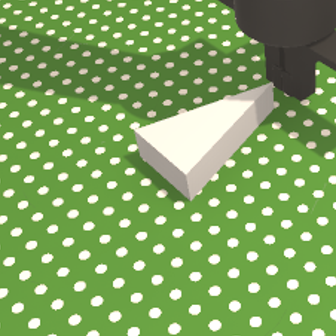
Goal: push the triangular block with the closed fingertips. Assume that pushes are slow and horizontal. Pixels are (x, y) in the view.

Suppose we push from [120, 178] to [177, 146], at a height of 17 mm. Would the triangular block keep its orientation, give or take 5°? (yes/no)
yes
